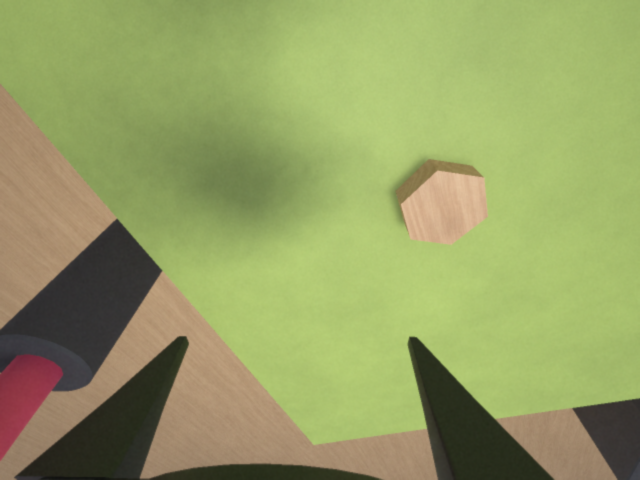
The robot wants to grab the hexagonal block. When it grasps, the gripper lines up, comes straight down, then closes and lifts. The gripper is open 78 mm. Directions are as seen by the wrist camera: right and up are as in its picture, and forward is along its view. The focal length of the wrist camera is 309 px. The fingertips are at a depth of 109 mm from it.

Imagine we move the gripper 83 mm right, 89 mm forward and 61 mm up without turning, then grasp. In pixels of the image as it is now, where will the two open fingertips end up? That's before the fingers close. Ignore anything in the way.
(376, 199) and (498, 199)

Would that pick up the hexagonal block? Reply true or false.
true

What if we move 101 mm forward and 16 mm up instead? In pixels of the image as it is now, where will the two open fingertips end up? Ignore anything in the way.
(250, 268) and (365, 268)

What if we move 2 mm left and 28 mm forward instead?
(208, 319) and (384, 319)
